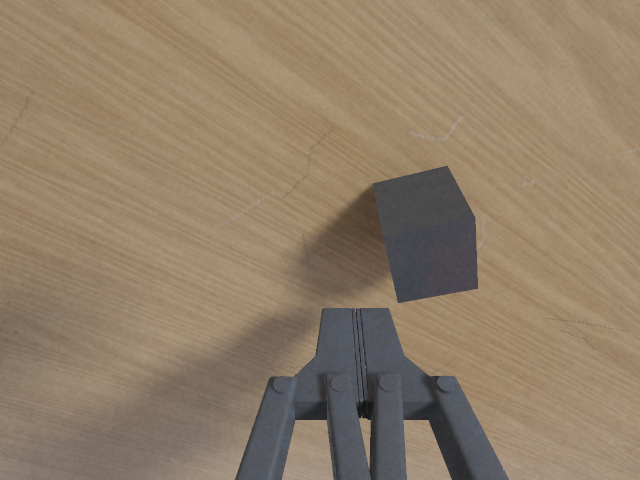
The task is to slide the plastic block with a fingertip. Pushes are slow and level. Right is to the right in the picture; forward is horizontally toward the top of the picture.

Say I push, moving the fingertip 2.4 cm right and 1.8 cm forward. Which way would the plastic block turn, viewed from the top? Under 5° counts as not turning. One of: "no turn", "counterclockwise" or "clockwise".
counterclockwise

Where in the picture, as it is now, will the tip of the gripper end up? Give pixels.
(437, 279)

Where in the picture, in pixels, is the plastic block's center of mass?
(422, 233)

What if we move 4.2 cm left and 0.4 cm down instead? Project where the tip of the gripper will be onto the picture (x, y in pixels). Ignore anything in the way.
(229, 308)

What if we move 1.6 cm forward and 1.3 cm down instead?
(355, 254)

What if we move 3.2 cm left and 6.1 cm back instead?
(271, 410)
